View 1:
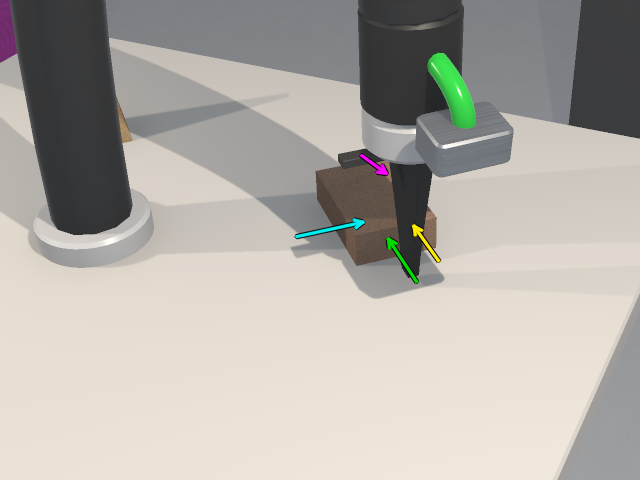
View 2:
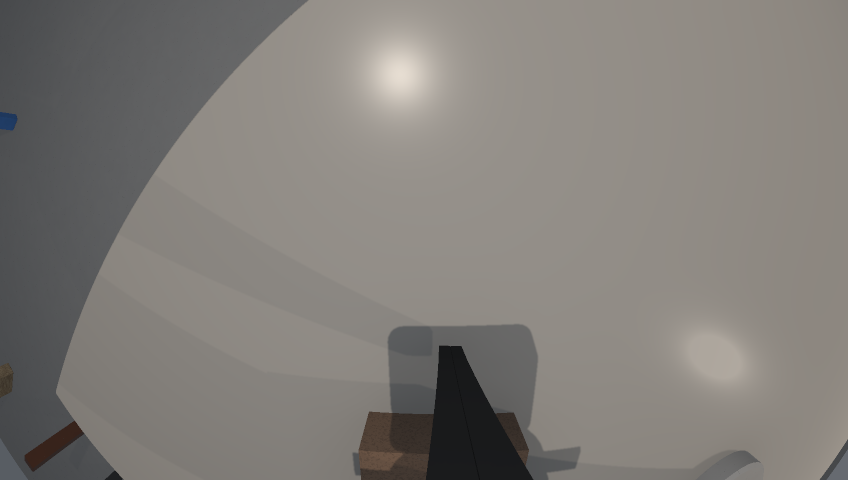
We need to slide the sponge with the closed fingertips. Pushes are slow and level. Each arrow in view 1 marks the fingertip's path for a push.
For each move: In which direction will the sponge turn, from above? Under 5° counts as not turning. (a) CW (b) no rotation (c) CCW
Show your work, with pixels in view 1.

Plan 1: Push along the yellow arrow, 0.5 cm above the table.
Center of mass: (374, 208)
Path: (438, 260) to (413, 226)
Looking along the push, its line passes 2.4 cm right of the center of mass.
Pushing on the right turns it counterclockwise.
Answer: c
